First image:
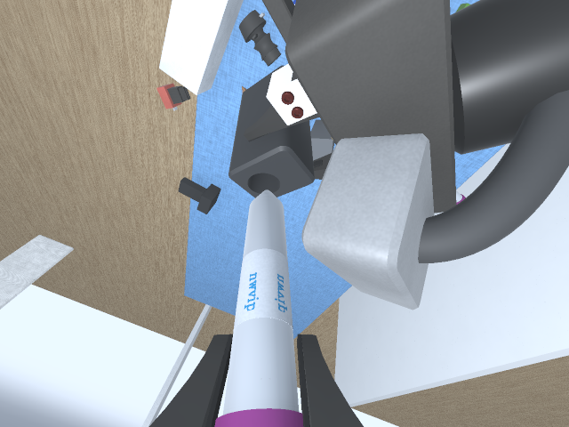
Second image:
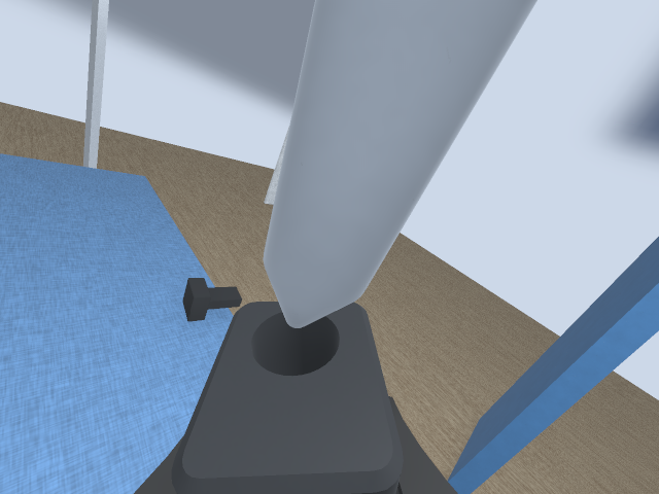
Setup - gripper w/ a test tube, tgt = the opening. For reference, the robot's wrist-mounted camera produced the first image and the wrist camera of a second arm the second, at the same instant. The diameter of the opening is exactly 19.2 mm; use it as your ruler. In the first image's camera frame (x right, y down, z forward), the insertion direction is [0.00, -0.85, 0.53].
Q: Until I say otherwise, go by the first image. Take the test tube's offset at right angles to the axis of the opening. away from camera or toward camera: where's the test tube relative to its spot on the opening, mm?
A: toward camera, 2.3 mm

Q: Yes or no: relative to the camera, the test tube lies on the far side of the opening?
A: No

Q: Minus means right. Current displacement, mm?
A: -2.0 mm

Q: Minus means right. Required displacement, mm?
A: 2.0 mm
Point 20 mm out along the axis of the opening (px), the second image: (292, 257)
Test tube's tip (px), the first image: (267, 193)
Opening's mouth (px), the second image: (296, 337)
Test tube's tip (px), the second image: (296, 318)

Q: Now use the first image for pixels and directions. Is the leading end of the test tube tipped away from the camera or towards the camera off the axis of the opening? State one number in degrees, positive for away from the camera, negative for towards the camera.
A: 20.9

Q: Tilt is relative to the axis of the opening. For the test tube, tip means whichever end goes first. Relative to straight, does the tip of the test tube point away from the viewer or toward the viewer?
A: away
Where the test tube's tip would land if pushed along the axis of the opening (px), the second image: (297, 348)
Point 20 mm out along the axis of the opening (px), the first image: (262, 213)
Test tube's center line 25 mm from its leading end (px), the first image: (266, 221)
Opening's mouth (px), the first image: (264, 184)
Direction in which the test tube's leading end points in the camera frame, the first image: [-0.05, -0.60, 0.80]
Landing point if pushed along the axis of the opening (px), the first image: (267, 181)
